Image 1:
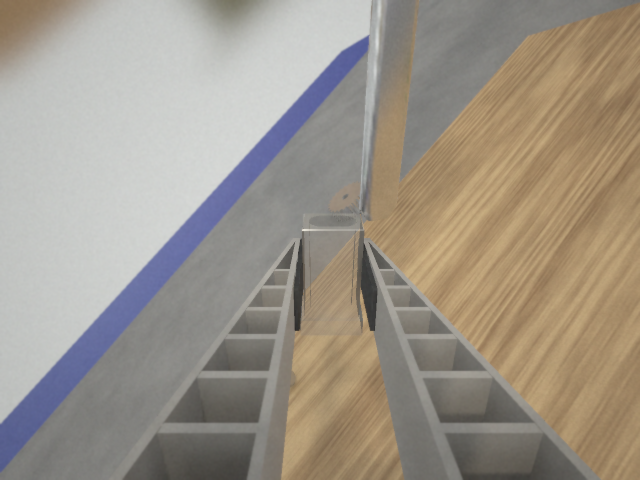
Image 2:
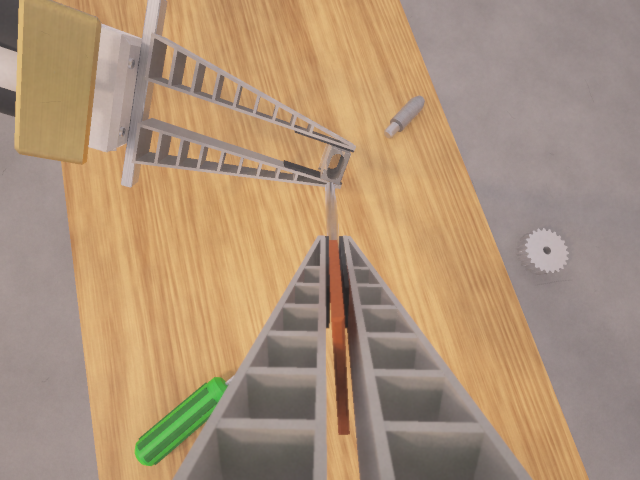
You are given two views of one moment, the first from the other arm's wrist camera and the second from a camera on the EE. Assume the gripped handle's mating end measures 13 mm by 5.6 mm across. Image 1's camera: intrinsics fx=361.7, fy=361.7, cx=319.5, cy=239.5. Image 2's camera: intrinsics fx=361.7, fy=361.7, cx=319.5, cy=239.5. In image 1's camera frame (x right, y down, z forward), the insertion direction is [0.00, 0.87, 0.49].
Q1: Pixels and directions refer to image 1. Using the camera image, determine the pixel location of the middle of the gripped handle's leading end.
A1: [377, 217]

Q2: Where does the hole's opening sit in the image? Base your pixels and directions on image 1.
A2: [332, 220]

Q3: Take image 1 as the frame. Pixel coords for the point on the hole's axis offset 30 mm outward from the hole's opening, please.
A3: [334, 126]

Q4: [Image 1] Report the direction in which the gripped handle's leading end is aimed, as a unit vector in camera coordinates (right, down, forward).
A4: [0.00, 0.87, 0.49]

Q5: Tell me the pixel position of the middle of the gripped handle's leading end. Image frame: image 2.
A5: [330, 191]

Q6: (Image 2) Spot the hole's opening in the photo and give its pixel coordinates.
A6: [335, 166]

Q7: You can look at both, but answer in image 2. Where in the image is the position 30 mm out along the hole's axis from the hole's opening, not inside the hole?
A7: [337, 177]

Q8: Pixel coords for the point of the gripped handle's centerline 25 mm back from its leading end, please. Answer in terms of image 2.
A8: [330, 202]

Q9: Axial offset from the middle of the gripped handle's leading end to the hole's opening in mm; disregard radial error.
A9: 0 mm

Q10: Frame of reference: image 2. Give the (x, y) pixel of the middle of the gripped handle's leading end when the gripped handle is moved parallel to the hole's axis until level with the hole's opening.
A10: [330, 191]

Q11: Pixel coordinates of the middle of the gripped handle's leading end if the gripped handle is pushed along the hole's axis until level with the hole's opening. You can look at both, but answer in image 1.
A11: [376, 218]

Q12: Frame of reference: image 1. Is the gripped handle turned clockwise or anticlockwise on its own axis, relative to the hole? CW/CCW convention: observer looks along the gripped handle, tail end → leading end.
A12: anticlockwise

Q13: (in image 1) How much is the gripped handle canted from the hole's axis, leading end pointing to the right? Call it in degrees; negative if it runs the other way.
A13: 0

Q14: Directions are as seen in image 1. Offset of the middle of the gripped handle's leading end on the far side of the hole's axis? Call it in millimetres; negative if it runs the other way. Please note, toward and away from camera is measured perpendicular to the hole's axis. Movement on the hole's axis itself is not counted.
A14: 4

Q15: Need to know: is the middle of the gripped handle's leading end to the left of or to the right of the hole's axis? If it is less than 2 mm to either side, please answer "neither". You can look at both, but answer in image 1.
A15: right

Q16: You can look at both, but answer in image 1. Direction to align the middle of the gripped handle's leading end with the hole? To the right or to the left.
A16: left

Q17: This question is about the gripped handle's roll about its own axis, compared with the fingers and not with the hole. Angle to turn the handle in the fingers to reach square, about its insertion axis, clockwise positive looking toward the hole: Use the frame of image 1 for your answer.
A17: +4°
